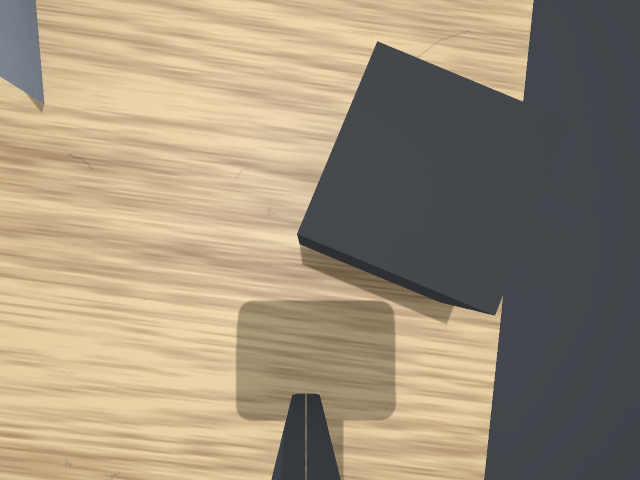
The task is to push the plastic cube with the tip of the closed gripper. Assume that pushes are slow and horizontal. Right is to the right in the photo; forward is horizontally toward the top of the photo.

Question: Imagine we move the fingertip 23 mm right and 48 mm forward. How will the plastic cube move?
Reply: It slides along with almost no turn.

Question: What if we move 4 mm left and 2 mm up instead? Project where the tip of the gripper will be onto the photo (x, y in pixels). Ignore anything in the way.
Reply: (290, 404)

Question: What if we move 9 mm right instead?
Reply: (338, 401)

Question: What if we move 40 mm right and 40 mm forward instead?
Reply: (451, 252)

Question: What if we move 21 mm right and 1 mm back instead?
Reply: (384, 405)
